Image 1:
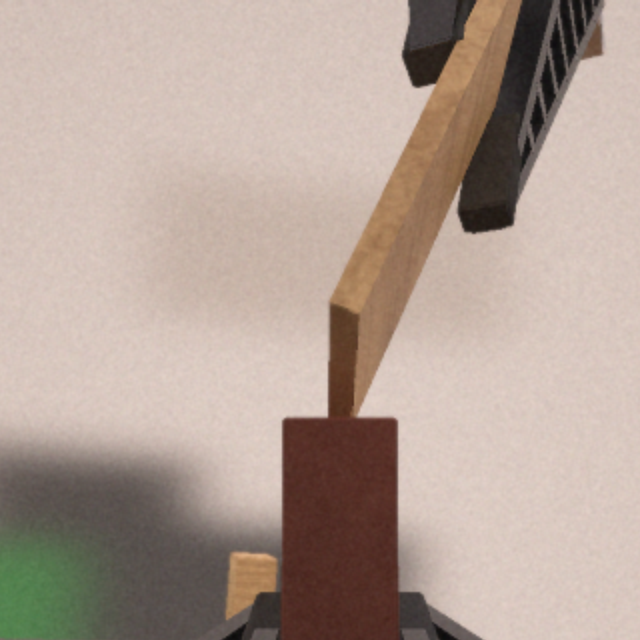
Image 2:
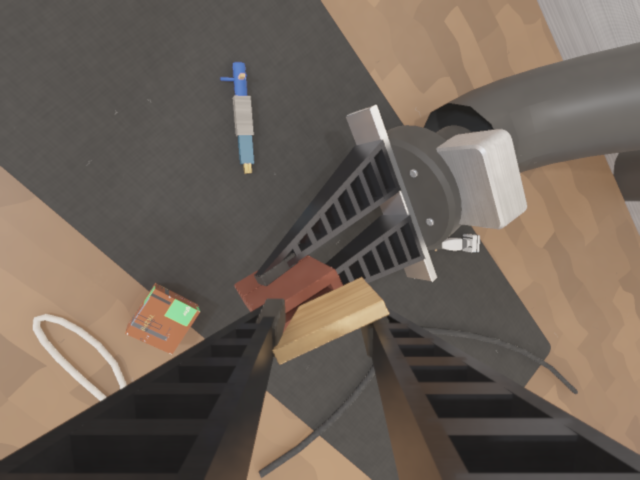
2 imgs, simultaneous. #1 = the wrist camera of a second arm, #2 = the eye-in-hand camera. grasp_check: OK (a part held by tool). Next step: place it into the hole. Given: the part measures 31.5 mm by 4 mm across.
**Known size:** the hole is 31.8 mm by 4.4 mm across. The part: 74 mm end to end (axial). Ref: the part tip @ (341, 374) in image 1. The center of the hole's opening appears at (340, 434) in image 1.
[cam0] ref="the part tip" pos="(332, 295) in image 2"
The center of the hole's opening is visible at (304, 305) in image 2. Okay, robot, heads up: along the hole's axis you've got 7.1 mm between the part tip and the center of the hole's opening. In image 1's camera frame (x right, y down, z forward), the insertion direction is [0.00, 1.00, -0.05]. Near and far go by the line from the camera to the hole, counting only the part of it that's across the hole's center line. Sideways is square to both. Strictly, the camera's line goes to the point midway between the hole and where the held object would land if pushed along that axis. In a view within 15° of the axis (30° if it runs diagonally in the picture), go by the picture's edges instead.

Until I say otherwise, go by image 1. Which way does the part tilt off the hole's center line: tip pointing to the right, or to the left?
Left

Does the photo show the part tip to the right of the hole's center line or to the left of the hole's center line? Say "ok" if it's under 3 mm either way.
ok

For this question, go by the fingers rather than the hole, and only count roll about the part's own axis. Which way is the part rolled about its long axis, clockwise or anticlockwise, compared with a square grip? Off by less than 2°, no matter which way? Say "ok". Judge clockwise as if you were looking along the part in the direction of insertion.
Anticlockwise

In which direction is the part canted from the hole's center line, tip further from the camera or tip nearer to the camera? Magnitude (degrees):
Nearer, 19°

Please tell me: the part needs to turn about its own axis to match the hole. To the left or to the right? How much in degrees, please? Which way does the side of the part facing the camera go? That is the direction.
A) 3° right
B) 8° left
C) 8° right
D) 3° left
A

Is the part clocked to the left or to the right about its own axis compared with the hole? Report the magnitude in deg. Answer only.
Left, 3°

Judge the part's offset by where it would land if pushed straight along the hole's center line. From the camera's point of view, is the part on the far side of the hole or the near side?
The near side

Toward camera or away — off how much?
12.0 mm toward the camera.
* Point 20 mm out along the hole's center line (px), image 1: (340, 306)
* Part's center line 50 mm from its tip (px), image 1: (457, 124)
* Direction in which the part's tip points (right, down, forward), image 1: [-0.38, 0.86, -0.35]
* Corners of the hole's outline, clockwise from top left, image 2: (273, 320), (330, 283), (334, 291), (277, 328)
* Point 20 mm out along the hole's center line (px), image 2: (322, 321)
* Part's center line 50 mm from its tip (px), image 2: (331, 315)
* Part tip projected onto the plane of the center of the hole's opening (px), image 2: (325, 291)
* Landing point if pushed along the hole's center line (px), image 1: (341, 425)
